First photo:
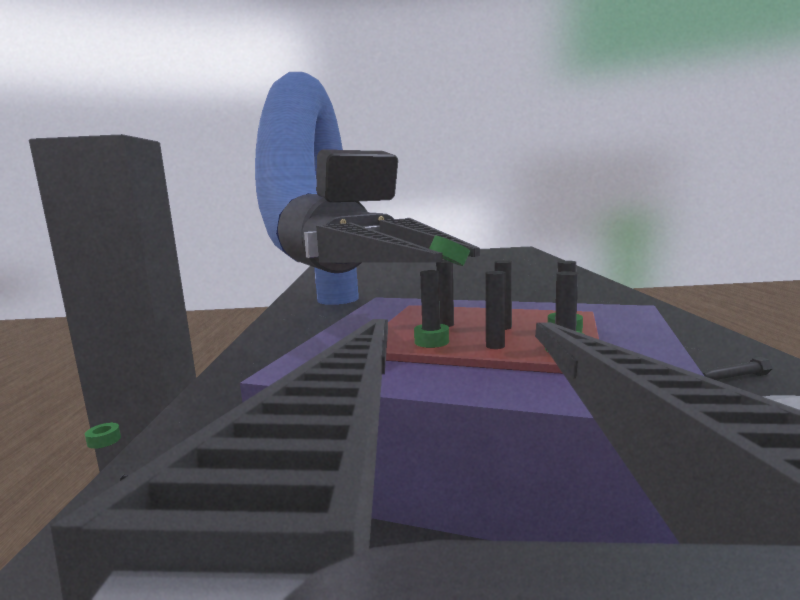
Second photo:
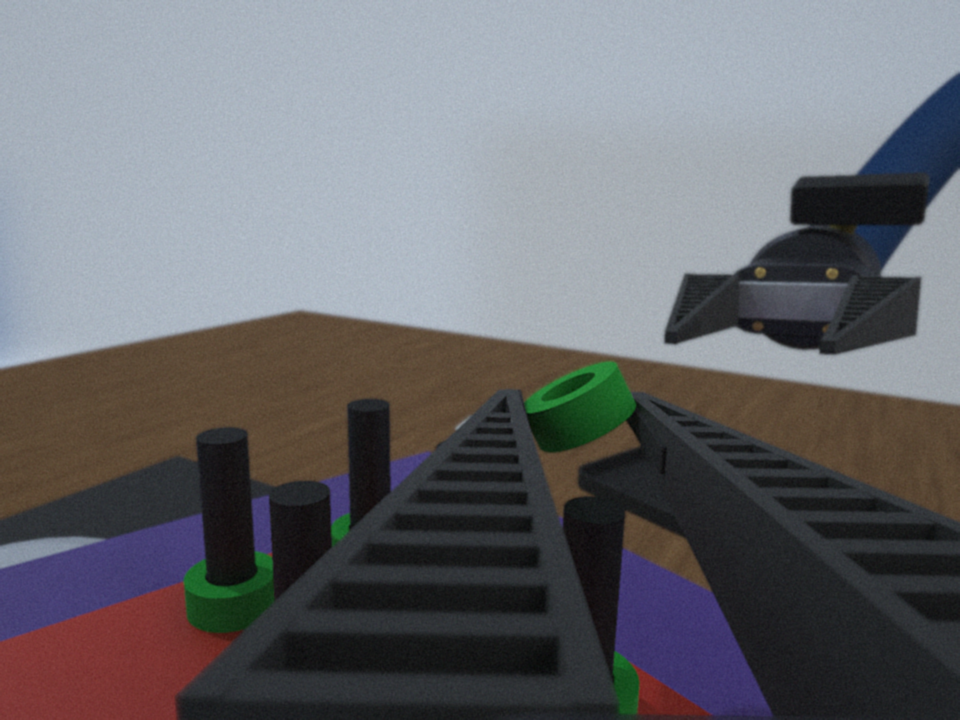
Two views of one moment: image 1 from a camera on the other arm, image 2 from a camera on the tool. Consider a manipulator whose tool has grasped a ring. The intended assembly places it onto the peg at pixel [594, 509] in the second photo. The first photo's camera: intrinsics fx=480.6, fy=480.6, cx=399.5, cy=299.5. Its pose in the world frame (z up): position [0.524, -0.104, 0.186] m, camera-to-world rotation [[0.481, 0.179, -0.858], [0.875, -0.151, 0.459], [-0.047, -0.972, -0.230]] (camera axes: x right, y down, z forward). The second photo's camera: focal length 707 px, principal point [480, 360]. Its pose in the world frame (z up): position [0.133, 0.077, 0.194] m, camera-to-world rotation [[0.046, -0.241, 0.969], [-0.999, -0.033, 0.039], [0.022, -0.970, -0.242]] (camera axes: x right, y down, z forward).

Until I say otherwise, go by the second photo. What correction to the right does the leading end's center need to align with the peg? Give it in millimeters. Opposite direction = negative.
2.5
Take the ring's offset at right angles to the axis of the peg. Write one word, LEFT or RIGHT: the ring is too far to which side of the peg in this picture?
LEFT
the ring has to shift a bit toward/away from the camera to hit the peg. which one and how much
toward, 19.1 mm
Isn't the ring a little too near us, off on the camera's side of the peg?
No
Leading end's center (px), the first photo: [445, 258]
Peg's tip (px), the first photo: [429, 271]
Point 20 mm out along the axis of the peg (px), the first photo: [428, 240]
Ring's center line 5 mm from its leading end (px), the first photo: [449, 251]
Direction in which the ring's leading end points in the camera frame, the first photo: [-0.40, 0.91, 0.03]
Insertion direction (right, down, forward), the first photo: [0.05, 0.97, 0.23]
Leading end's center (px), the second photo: [587, 426]
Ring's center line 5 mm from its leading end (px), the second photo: [577, 406]
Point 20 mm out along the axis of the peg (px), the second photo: [600, 413]
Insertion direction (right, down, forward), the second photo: [-0.02, 0.97, 0.24]
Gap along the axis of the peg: 10.6 mm
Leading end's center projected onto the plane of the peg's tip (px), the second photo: [584, 471]
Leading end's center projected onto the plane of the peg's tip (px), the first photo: [446, 275]
